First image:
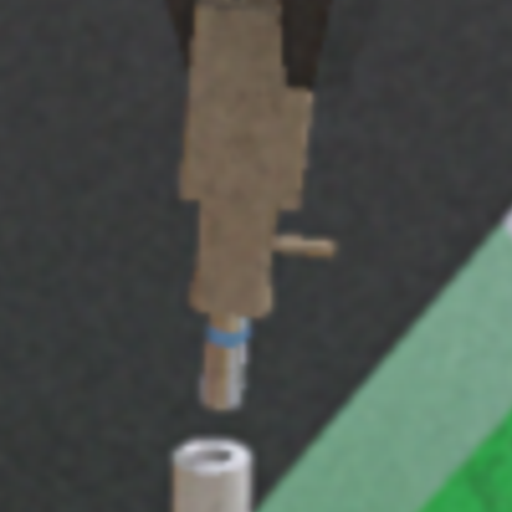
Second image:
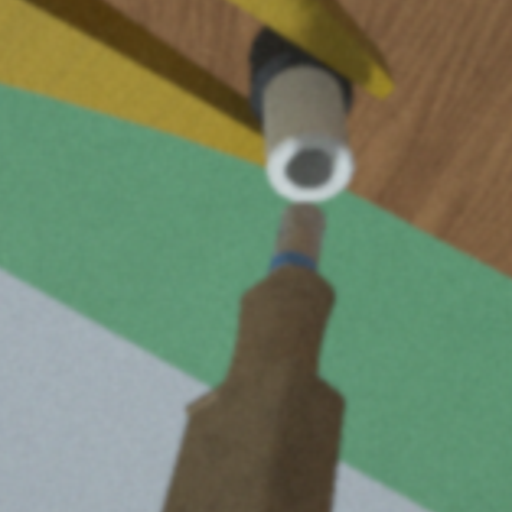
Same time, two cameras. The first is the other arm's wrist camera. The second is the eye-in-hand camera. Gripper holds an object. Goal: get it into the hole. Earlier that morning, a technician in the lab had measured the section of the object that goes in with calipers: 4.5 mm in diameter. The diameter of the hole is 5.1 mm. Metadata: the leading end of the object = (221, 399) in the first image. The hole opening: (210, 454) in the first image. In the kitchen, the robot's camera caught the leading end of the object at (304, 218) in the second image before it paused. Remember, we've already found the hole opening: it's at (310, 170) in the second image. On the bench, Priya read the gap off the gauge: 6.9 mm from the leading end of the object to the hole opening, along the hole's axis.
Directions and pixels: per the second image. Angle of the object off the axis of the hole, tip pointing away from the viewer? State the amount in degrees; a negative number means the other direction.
3
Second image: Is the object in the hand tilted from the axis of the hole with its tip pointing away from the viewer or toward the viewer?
away
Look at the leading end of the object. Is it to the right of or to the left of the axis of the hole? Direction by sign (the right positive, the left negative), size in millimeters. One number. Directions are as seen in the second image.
-1.2
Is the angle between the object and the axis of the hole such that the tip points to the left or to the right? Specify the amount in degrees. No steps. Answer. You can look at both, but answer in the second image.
right, 10°
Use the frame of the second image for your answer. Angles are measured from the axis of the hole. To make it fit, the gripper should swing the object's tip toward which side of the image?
Left
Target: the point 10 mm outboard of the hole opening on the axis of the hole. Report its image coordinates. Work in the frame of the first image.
(209, 373)
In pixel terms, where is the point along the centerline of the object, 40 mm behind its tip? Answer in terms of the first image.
(253, 60)
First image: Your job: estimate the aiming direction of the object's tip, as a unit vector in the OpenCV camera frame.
[-0.11, 0.82, 0.56]
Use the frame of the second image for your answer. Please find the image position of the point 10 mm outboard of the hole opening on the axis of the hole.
(317, 232)
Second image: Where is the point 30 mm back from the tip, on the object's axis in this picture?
(254, 457)
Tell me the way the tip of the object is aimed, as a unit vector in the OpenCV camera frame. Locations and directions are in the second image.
[0.18, -0.59, 0.79]
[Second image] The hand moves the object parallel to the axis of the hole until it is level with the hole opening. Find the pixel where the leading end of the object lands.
(299, 176)
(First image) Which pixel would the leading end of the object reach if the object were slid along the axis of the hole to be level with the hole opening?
(222, 455)
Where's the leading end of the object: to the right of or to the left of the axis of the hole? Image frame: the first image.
right
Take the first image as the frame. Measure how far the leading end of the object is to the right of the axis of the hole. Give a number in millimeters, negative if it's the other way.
1.3
